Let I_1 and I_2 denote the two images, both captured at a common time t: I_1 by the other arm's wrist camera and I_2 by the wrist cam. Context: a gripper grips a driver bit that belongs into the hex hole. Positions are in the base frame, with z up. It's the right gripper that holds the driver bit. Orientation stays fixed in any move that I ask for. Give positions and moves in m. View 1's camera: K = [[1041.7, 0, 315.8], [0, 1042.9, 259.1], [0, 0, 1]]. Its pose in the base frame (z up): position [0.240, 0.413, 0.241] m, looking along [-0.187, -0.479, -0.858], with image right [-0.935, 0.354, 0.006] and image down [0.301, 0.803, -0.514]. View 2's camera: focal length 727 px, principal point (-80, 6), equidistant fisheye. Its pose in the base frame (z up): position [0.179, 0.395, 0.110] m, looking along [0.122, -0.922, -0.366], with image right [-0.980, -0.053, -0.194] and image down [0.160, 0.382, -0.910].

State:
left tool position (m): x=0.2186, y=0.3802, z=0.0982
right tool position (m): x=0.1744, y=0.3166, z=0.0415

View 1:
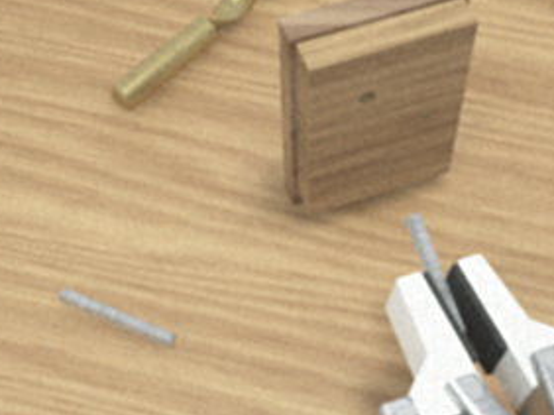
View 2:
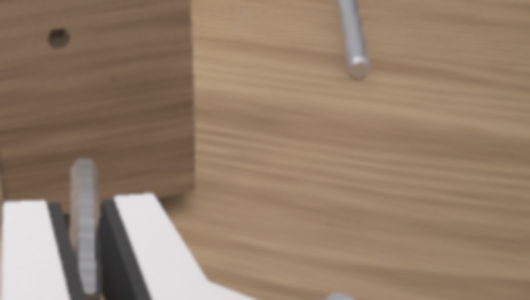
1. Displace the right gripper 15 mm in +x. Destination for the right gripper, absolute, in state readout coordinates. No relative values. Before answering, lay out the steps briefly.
Now at x=0.1744, y=0.3166, z=0.0415
Move by x=0.0150, y=0.0000, z=0.0000
x: 0.1744 + 0.0150 = 0.1894
y: 0.3166 + 0.0000 = 0.3166
z: 0.0415 + 0.0000 = 0.0415
=> x=0.1894, y=0.3166, z=0.0415
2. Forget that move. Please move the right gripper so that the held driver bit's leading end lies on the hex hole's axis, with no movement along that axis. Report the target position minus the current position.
x=-0.0003, y=0.0000, z=0.0095
